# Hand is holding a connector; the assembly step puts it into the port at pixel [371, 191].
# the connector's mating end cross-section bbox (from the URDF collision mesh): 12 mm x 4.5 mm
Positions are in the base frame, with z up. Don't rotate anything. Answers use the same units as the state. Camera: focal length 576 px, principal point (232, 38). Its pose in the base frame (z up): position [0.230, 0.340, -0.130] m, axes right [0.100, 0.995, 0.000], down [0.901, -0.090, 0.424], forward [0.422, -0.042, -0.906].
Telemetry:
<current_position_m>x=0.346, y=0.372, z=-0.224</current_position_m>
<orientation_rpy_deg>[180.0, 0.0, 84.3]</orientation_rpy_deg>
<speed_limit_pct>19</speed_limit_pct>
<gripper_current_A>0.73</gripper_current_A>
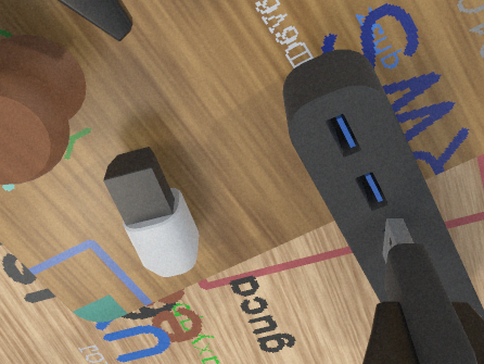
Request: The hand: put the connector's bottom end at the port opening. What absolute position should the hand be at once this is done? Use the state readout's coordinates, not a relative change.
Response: x=0.333, y=0.367, z=-0.227

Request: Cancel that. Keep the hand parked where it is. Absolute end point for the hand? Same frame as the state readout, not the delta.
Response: x=0.346, y=0.372, z=-0.224
